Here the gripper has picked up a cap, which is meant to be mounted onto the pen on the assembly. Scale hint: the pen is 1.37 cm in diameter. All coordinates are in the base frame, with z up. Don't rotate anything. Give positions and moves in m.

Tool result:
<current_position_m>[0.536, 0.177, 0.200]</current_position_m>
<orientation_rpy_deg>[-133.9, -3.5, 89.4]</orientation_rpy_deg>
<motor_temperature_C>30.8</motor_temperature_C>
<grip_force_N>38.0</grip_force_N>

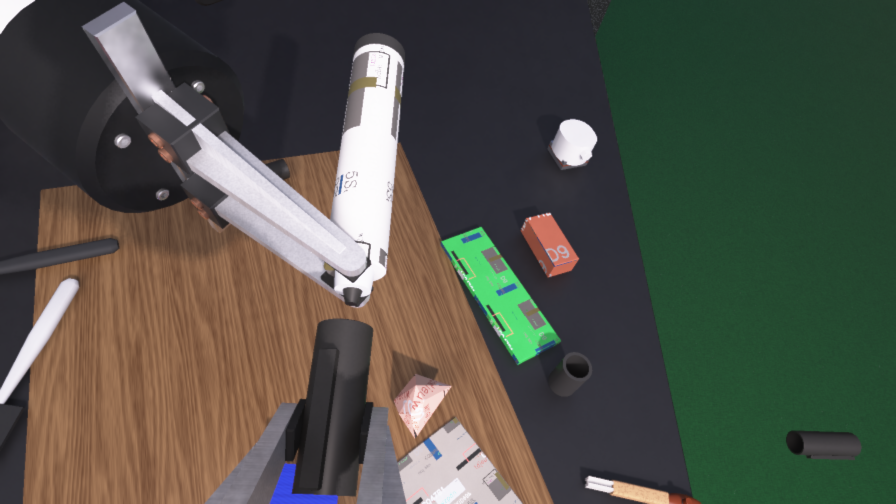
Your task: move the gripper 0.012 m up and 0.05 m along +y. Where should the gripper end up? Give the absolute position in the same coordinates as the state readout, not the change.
[0.536, 0.227, 0.212]
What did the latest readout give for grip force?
38.0 N
